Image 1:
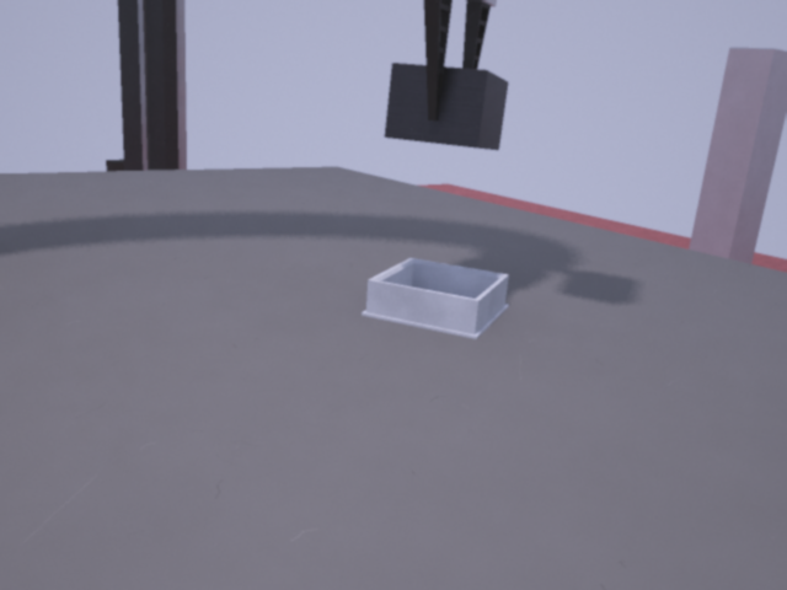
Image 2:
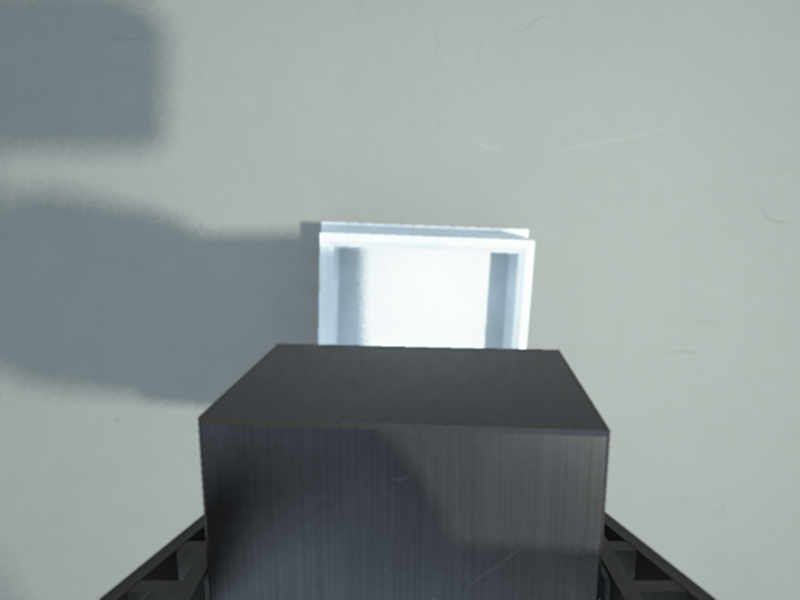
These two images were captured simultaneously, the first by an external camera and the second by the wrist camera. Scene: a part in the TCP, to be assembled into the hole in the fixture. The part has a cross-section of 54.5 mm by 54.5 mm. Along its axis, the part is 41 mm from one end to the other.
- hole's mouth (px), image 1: [441, 277]
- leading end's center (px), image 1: [443, 144]
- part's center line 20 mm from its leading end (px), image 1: [448, 109]
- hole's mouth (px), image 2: [422, 340]
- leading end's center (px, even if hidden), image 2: [415, 476]
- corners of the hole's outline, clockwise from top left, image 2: [333, 246], [520, 253], [506, 429], [330, 423]
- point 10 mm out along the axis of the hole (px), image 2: [423, 349]
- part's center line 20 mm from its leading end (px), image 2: [408, 529]
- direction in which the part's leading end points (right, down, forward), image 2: [0.08, -0.18, 0.98]
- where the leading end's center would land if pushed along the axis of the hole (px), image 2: [409, 362]
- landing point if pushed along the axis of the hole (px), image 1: [431, 273]
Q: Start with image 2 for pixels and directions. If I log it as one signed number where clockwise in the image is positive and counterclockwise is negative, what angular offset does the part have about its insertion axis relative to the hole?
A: -2°
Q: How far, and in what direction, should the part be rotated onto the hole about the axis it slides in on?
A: 2 degrees clockwise
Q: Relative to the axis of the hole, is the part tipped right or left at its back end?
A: left
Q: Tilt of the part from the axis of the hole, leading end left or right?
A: right
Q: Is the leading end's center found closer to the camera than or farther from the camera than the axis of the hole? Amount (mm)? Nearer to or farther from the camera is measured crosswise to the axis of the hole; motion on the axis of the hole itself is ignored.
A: 7.0 mm farther
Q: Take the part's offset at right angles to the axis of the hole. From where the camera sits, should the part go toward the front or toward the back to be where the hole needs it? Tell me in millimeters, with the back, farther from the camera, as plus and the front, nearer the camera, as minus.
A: -7.0 mm
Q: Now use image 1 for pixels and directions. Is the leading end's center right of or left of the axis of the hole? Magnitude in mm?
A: 6.0 mm left
